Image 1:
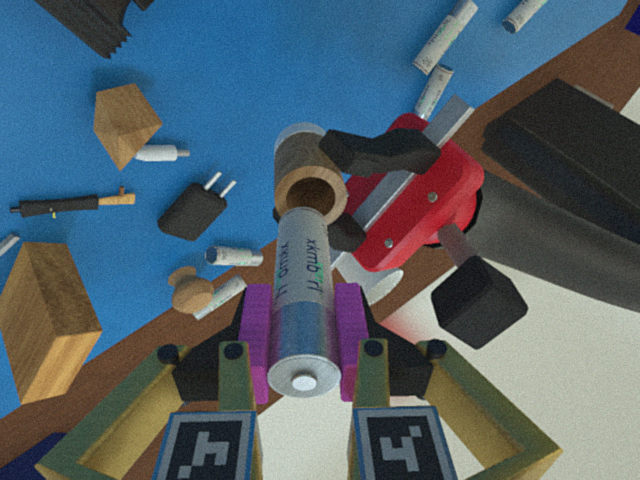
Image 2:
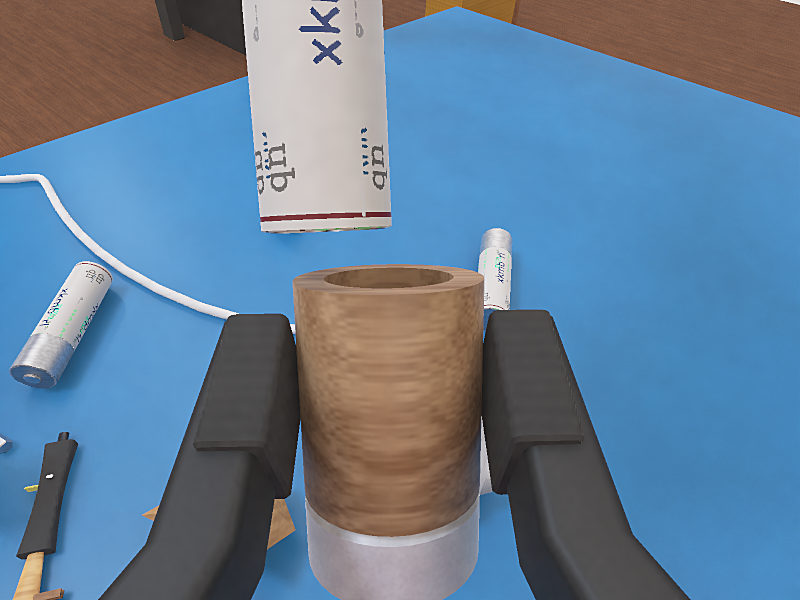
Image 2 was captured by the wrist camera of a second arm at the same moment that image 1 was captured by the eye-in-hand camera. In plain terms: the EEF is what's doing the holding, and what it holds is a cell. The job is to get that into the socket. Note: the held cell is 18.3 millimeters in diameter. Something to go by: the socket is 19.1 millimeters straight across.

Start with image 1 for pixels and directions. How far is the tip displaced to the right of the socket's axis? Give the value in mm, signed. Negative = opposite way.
-4.5

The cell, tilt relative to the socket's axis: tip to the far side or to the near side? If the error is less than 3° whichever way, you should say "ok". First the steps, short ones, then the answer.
Tip at x=302, y=226
50 mm back along its center line: x=303, y=330
If it were straight, that would be at x=313, y=330
The difference has a component of 1.3 px to the near side
At about 2.38 px/mm, that's 1.3 / 2.38 = 0.5 mm
Its back end leans asin(0.5 / 50) = 1° that way, so its tip points to the far side
=> ok

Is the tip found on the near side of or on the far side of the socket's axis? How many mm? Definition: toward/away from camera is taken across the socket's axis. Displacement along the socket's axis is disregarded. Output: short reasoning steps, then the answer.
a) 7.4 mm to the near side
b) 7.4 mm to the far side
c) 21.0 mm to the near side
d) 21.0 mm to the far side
Image 1: tip at x=302, y=226, socket at x=310, y=199
Image 2: tip at x=327, y=231, socket at x=388, y=276
Let g be the gap along the axis, d the offset away from image 1's camera, and s the offset to the right in image 1
s ≈ -4.5 mm
In image 1 it looks 9.8 mm out along the axis: 0.52 g + 0.86 d + 0.03 s = 9.8
In image 2 it looks 6.6 mm out along the axis: 0.99 g - 0.1 d - 0.12 s = 6.6
Solving: g = 6.9 mm, d = 7.4 mm
=> b

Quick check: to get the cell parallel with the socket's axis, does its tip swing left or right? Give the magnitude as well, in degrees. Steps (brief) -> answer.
Tip at x=302, y=226
50 mm back along its center line: x=303, y=330
If it were straight, that would be at x=313, y=330
The difference has a component of 10.0 px left
At about 3.64 px/mm, that's 10.0 / 3.64 = 2.7 mm
Its back end leans asin(2.7 / 50) = 3° that way, so its tip points right
=> 3° left
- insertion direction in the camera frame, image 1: [-0.09, -0.61, 0.79]
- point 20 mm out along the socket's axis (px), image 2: x=386, y=135
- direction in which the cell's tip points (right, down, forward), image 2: [0.04, 0.99, 0.16]
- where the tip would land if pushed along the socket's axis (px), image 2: x=329, y=278
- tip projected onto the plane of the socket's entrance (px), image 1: x=301, y=216

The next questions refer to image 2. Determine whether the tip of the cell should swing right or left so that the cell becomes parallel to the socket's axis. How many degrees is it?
1° left

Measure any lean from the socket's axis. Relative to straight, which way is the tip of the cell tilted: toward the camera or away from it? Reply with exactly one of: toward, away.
toward

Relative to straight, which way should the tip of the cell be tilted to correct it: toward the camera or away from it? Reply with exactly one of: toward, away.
away
